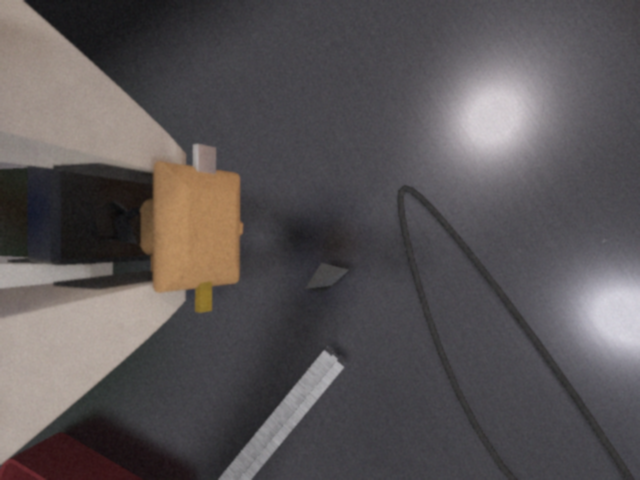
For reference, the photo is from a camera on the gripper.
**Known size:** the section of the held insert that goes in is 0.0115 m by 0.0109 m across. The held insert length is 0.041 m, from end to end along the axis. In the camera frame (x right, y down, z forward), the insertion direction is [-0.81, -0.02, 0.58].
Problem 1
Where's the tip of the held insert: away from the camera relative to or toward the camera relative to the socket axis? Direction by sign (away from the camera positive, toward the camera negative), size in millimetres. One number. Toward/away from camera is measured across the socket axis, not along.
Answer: 0.8
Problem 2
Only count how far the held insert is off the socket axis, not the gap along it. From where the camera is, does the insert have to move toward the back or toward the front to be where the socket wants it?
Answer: front
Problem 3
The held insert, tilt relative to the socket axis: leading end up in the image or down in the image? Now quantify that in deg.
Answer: 0°
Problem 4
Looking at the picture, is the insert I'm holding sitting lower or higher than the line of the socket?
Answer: lower
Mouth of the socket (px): [114, 222]
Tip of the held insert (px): [130, 226]
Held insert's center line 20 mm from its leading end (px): [167, 227]
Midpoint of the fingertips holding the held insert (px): [167, 227]
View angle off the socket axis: 27°
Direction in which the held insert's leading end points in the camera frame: [-0.81, -0.02, 0.58]
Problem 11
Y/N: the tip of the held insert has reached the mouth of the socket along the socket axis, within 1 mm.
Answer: No
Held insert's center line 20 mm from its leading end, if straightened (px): [167, 227]
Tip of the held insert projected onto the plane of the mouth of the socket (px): [116, 226]
